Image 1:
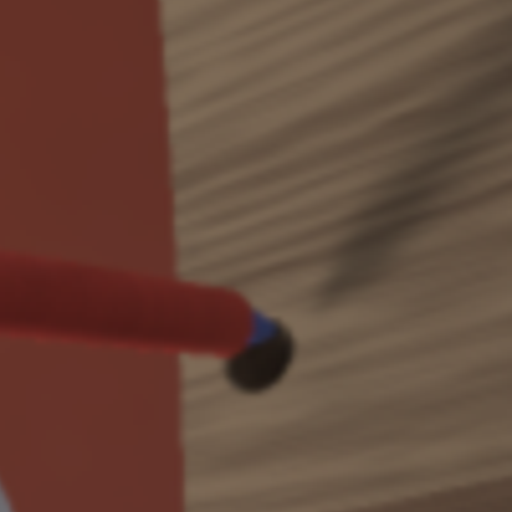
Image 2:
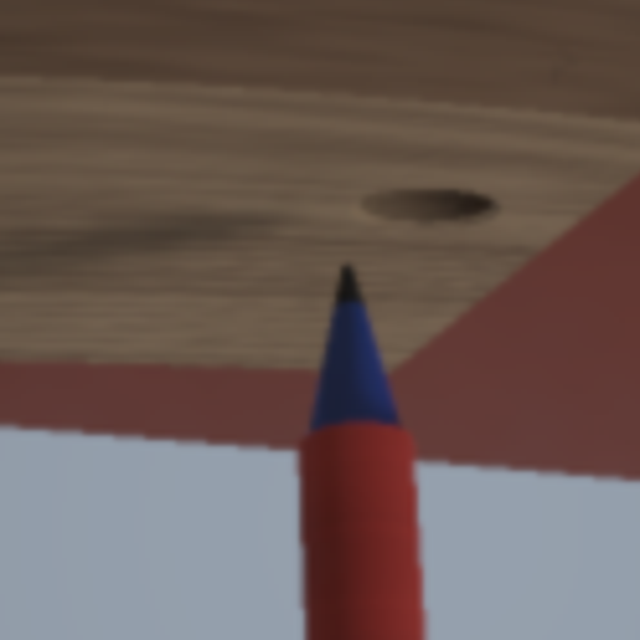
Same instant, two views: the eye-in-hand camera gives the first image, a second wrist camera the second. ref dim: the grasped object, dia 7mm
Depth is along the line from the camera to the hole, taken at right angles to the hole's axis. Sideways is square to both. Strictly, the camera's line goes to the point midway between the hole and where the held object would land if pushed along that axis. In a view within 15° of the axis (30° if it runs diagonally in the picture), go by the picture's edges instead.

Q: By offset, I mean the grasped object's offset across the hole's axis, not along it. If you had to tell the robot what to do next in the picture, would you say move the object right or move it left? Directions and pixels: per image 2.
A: I'd say move it right.

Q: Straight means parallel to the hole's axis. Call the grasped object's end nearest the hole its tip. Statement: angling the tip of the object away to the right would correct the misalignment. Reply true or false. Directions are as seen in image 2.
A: true

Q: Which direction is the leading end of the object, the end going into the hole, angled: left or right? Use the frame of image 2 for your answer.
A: left

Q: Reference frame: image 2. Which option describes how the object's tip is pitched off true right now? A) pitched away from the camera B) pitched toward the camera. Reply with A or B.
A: A

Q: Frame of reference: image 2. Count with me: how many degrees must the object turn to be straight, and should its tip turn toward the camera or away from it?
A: 14 degrees, toward the camera.

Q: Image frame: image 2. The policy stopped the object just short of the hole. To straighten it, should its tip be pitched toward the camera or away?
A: Its tip should be pitched toward the camera.

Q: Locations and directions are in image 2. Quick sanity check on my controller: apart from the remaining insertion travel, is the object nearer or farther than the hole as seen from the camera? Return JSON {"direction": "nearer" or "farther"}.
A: {"direction": "nearer"}

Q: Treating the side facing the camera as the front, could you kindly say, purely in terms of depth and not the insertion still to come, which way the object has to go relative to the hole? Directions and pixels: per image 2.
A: Toward the back
